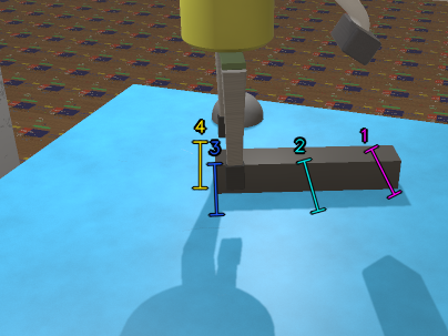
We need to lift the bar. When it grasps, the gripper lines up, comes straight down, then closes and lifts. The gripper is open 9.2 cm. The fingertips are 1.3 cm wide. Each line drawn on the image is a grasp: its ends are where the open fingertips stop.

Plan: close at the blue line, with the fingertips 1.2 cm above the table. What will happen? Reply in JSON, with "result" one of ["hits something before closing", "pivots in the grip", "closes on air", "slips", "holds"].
{"result": "holds"}
